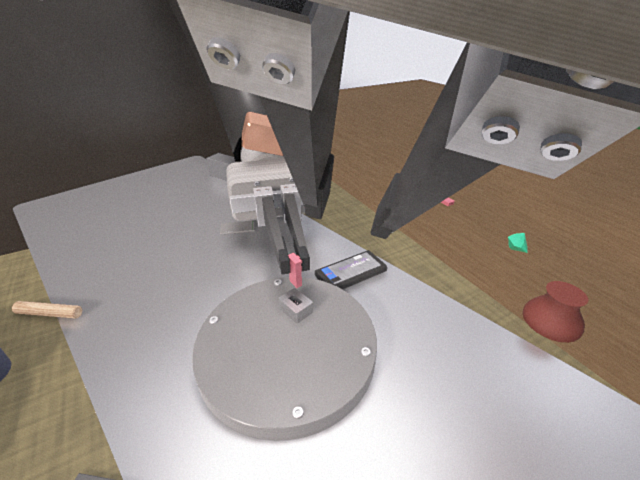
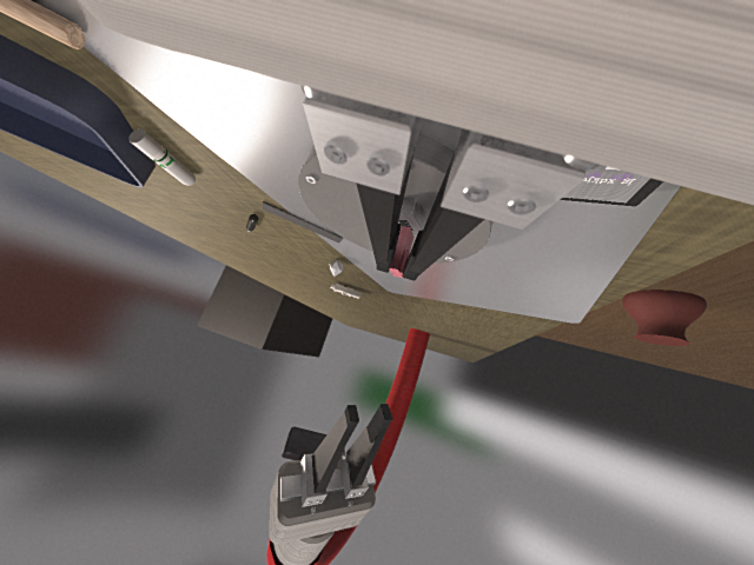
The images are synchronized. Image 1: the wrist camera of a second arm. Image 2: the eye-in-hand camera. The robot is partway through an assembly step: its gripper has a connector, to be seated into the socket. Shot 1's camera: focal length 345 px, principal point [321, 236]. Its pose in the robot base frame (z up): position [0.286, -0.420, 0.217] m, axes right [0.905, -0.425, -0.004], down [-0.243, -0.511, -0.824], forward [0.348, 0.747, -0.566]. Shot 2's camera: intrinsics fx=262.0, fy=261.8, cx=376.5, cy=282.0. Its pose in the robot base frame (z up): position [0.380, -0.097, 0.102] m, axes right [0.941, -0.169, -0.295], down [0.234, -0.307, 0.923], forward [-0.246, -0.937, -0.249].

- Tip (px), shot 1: [295, 283]
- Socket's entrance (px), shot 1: [295, 300]
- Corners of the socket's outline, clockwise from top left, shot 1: [288, 298], [293, 294], [303, 301], [297, 305]
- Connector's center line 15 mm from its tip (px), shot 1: [295, 268]
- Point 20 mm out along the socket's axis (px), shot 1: [294, 280]
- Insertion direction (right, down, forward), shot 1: [0.00, 0.82, 0.57]
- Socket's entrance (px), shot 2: [405, 225]
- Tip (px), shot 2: [408, 231]
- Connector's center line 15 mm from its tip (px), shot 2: [400, 255]
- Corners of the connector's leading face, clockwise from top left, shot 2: [401, 226], [410, 227], [414, 236], [406, 235]
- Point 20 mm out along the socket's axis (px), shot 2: [396, 255]
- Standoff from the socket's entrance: 8.2 mm
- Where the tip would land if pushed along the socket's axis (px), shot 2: [412, 218]
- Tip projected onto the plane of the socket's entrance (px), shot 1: [296, 291]

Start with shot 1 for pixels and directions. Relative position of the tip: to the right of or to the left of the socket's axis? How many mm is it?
1.2 mm right

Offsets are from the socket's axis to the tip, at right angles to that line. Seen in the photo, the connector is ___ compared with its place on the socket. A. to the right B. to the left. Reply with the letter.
A

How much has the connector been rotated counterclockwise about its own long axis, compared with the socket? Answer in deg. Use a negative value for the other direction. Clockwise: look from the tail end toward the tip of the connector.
-9

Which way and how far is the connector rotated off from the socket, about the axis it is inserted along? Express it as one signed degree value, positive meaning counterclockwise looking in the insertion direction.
-9°

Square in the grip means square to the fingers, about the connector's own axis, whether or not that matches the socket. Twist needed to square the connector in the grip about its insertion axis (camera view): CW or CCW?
CW

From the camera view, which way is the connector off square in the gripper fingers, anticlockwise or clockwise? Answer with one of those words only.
anticlockwise

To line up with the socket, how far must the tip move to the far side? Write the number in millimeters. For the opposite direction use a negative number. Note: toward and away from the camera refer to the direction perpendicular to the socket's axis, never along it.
-9.7

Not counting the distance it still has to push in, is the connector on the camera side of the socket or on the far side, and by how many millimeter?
On the far side, 9.7 mm.
